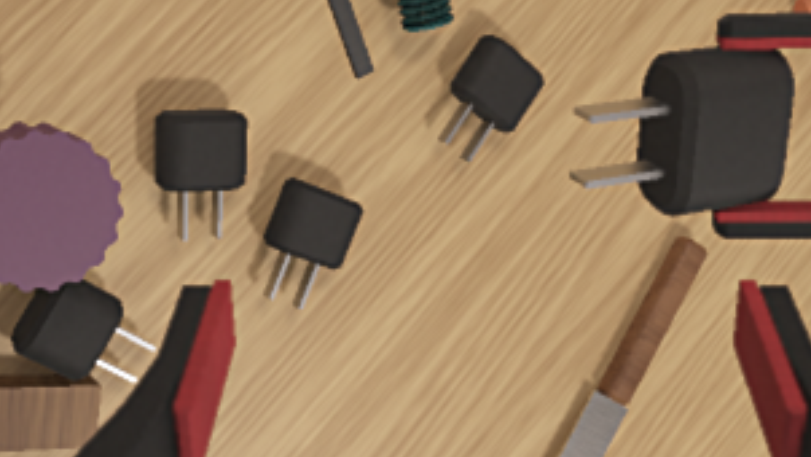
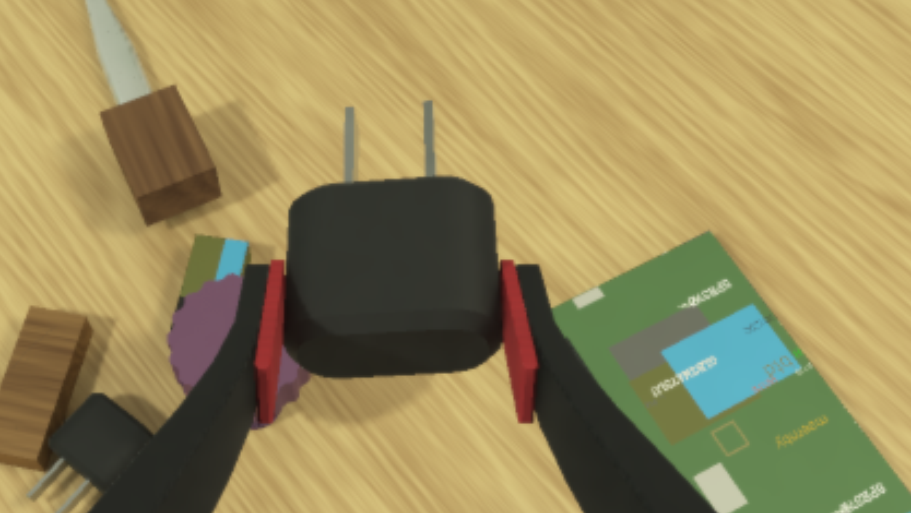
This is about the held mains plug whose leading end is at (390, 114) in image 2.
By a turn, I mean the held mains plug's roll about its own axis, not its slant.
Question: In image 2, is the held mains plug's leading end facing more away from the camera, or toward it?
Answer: away
